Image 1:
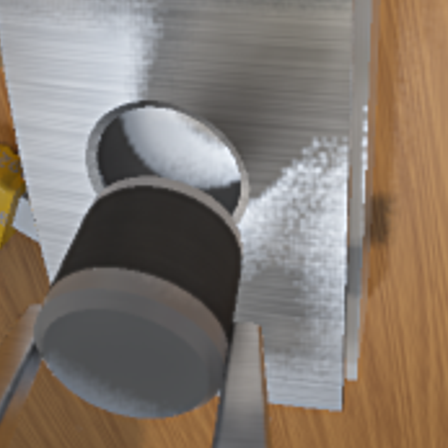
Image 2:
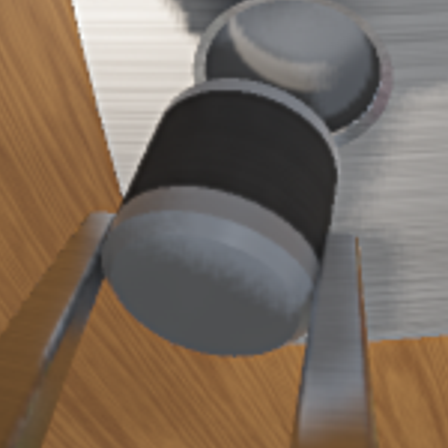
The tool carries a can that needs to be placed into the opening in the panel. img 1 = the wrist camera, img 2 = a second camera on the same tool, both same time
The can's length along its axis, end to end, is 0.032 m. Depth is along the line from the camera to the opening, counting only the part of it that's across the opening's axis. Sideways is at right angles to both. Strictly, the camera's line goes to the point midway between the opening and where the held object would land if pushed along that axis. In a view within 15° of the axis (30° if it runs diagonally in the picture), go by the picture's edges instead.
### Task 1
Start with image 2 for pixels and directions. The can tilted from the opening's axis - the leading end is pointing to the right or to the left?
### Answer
Right
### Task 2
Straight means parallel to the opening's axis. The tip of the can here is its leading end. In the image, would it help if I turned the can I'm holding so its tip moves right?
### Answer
No
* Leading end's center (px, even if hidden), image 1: [165, 236]
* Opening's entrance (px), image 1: [164, 178]
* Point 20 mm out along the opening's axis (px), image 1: [128, 235]
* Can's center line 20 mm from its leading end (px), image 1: [141, 312]
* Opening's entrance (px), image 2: [292, 79]
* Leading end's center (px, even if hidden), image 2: [249, 146]
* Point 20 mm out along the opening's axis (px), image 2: [289, 154]
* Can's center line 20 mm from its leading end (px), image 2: [222, 235]
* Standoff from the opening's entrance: 18 mm
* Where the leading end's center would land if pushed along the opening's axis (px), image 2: [256, 78]
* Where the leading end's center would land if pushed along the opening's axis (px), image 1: [194, 183]
